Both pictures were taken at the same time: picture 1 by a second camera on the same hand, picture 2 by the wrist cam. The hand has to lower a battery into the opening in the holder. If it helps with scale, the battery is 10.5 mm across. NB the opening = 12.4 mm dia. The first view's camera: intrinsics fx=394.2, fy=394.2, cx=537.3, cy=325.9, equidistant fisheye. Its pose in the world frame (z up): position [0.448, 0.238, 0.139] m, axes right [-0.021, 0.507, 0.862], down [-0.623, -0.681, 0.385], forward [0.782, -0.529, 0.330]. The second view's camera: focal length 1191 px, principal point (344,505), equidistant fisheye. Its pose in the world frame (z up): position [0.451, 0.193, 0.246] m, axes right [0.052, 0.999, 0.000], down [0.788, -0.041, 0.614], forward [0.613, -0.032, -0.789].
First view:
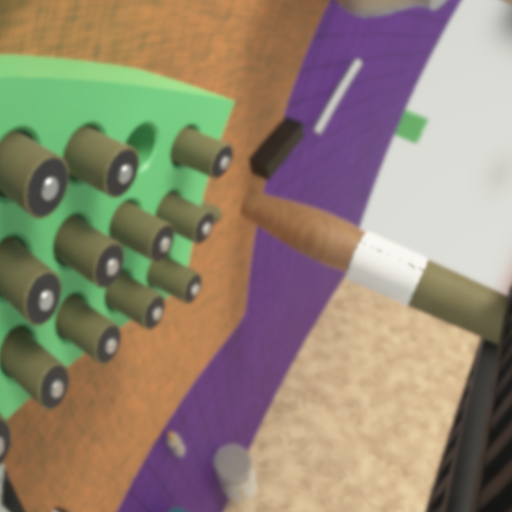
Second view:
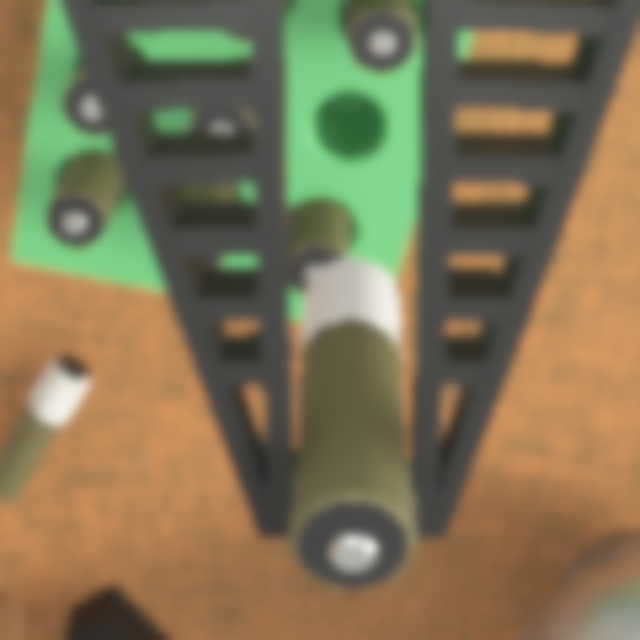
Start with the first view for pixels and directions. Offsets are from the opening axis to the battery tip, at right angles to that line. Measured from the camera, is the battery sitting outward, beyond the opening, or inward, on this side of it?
Inward
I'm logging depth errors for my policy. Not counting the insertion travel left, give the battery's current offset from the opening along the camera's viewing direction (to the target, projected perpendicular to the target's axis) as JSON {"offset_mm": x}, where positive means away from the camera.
{"offset_mm": -3}
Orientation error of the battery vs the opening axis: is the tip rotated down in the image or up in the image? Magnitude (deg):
0°
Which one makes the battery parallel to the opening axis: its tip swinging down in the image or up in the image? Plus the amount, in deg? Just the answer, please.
0°
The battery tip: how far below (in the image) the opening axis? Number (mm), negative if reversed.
+2
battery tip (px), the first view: (356,255)
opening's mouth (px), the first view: (141,148)
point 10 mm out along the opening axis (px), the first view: (164,158)
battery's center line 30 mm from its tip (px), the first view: (486,312)
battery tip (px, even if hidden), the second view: (350,298)
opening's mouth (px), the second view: (348,127)
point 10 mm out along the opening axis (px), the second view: (348,147)
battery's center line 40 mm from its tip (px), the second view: (352,517)
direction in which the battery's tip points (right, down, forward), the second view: [0.00, -0.61, 0.79]
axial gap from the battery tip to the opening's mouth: 69 mm
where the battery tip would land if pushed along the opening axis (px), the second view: (348,104)
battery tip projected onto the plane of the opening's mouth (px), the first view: (130,152)
